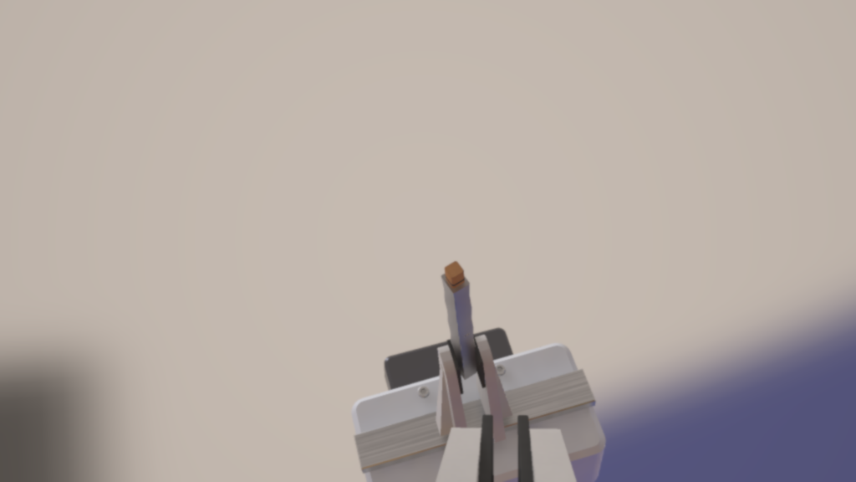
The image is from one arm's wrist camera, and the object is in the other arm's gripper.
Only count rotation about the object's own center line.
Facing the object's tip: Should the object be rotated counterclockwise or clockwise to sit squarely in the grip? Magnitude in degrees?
17° clockwise
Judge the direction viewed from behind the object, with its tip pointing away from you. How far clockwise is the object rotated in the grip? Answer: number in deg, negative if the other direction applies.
17
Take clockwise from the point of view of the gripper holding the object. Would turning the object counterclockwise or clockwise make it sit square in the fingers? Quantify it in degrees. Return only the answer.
17° counterclockwise
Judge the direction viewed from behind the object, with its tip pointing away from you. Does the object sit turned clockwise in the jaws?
yes
